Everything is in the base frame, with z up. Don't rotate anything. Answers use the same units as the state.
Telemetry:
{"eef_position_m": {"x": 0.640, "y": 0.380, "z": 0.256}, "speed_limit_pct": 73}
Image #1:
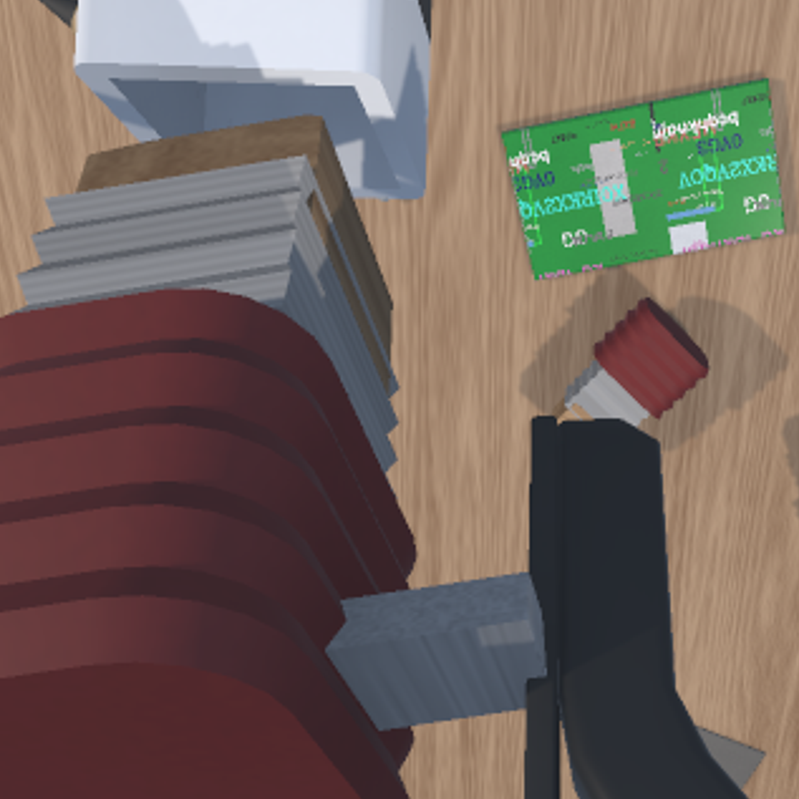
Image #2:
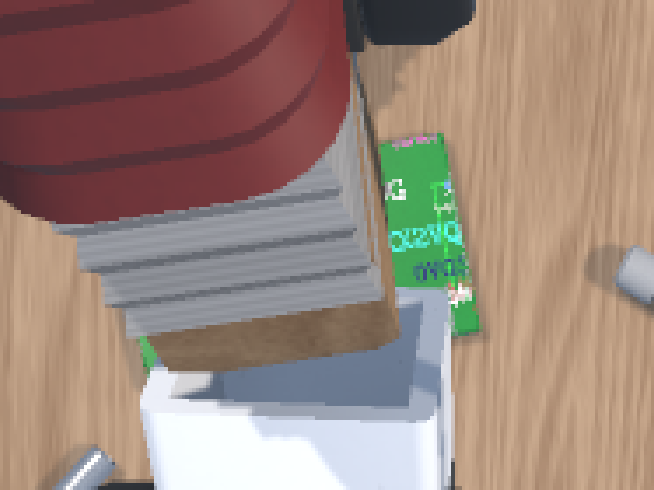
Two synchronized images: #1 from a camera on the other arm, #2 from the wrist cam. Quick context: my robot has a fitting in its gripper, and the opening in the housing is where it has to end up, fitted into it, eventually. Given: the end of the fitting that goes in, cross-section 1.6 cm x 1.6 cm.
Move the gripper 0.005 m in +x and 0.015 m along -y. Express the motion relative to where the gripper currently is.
{"x": 0.005, "y": -0.015, "z": 0.000}
